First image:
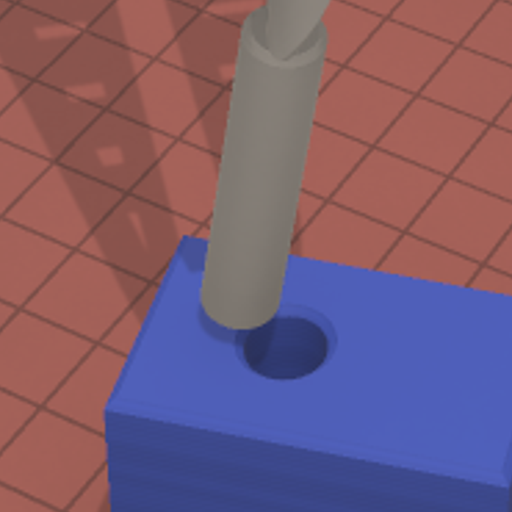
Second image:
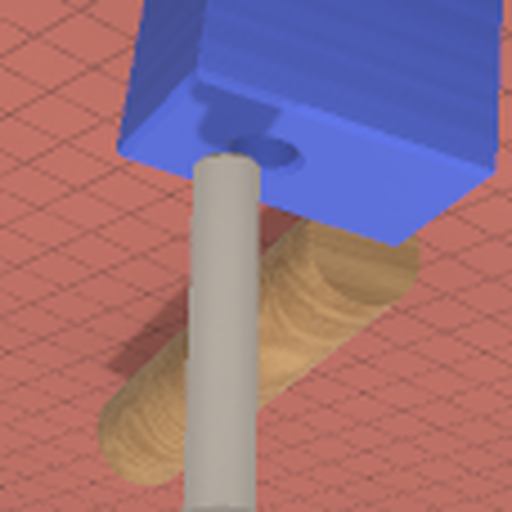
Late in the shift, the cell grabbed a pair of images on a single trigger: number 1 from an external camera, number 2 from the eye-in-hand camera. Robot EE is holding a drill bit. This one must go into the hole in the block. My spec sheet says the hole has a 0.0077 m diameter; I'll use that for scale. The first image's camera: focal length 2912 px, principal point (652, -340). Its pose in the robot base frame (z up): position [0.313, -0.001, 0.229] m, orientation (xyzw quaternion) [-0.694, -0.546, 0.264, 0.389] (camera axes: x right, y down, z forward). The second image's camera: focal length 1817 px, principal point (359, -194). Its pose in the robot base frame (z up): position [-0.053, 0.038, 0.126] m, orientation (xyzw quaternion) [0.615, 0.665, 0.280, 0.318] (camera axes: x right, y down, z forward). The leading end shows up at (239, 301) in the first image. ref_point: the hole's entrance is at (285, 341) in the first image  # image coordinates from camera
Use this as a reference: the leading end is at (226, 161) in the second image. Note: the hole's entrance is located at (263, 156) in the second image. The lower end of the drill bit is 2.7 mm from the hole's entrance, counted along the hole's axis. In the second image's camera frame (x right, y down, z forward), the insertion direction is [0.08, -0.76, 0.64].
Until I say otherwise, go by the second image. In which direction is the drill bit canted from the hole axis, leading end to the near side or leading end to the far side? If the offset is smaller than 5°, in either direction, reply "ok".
near side

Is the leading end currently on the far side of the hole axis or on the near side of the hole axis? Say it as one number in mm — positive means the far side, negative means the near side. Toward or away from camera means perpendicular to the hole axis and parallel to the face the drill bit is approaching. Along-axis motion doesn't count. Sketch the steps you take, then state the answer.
The second image: leading end at (226, 161), hole at (263, 156)
The first image: leading end at (239, 301), hole at (285, 341)
Let g be the gap along the axis, d the offset away from the second image's camera, and s the offset to the right in the second image
s ≈ -3.9 mm
In the second image it looks 1.0 mm out along the axis: 0.88 g + 0.48 d + 0.01 s = 1.0
In the first image it looks 3.8 mm out along the axis: 0.68 g - 0.73 d + 0.06 s = 3.8
Solving: g = 2.8 mm, d = -2.9 mm
Answer: -2.9

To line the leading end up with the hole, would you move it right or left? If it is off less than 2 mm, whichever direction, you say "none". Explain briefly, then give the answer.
Leading end at (226, 161), hole at (263, 156)
Gap along the axis ≈ 2.7 mm
Pushed straight in, it lands at (229, 139)
Its miss has a component of 35.3 px left
Scale that way ≈ 9.01 px/mm
Offset = 35.3 / 9.01 = 3.9 mm
Answer: right

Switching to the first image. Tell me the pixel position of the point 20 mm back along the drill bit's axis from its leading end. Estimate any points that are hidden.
(263, 161)

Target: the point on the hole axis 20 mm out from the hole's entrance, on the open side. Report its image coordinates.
(283, 182)

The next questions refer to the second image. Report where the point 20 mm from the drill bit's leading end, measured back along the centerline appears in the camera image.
(222, 345)

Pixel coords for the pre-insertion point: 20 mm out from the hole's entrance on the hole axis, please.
(241, 326)

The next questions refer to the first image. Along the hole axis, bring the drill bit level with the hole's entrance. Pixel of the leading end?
(240, 322)
